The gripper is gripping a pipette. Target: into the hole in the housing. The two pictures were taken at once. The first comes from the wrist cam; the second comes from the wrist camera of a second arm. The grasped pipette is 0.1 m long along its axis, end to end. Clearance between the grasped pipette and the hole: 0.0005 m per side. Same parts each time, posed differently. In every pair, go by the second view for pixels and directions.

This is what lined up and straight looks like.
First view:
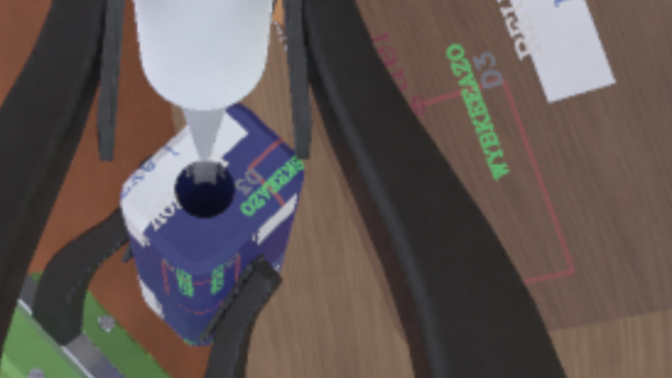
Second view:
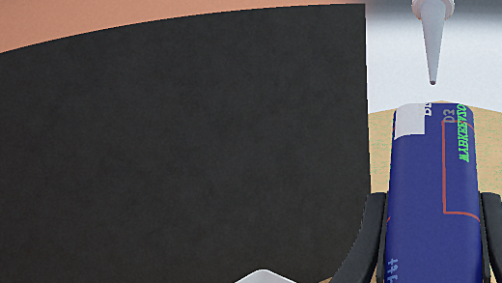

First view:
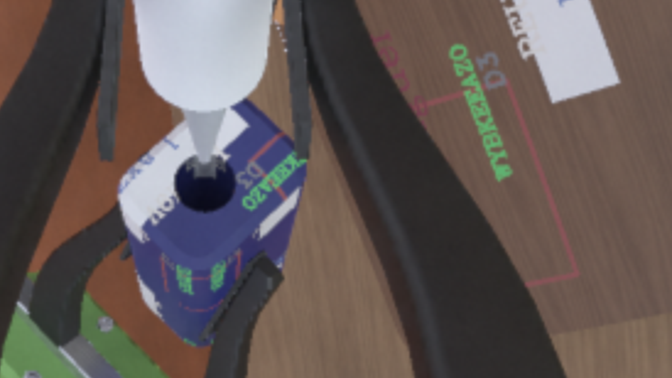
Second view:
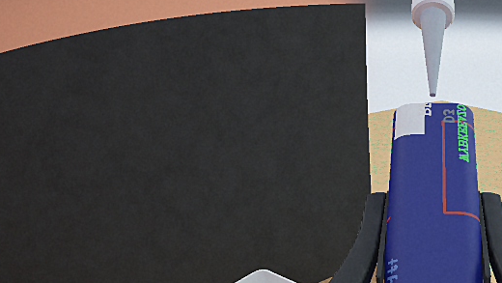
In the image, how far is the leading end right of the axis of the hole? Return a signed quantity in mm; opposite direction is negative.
0.0

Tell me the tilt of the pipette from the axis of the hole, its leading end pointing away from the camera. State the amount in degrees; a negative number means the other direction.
0

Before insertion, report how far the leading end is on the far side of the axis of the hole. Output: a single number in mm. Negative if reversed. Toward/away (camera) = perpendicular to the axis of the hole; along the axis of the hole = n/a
0.0
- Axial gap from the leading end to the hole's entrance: 15.3 mm

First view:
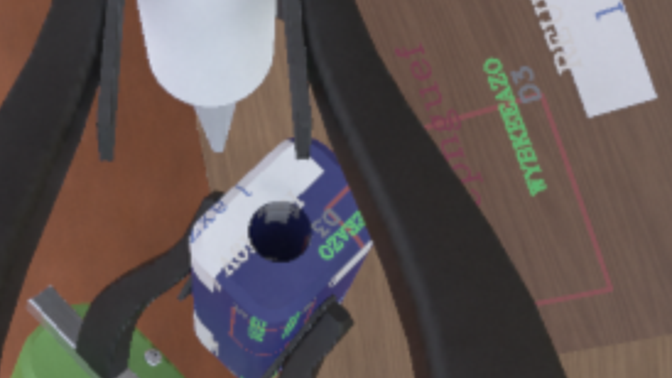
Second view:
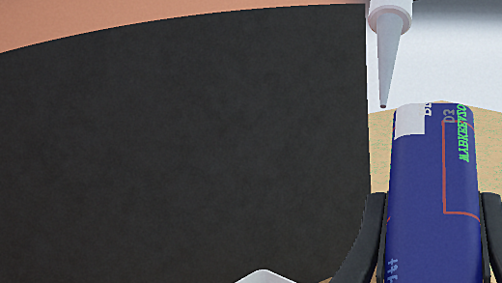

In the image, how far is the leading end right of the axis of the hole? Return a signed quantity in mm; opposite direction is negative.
-17.5

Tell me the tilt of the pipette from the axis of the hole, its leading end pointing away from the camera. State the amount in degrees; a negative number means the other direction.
2

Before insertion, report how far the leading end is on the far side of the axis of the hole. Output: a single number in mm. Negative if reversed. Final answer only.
2.1
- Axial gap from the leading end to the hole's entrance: 10.7 mm

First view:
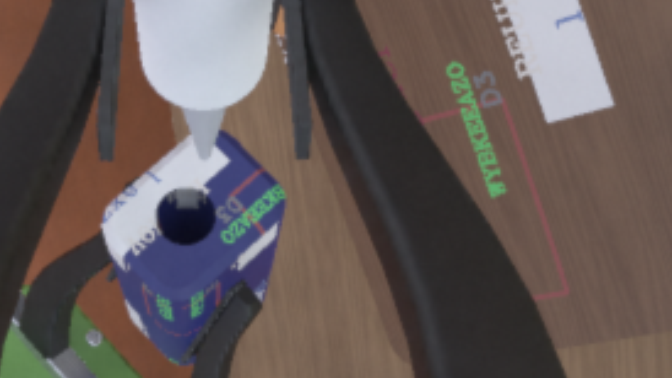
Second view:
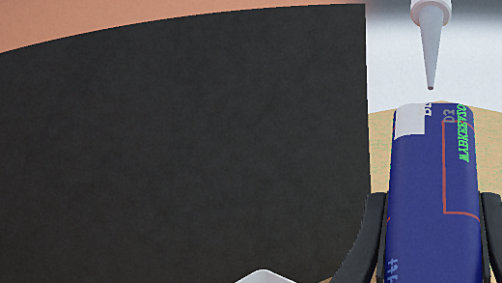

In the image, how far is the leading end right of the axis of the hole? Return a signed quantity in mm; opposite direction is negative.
-0.9

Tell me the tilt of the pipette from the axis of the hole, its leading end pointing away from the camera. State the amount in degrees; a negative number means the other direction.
0

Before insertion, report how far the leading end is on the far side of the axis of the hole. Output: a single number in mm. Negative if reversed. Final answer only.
6.0
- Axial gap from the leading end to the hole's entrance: 24.6 mm
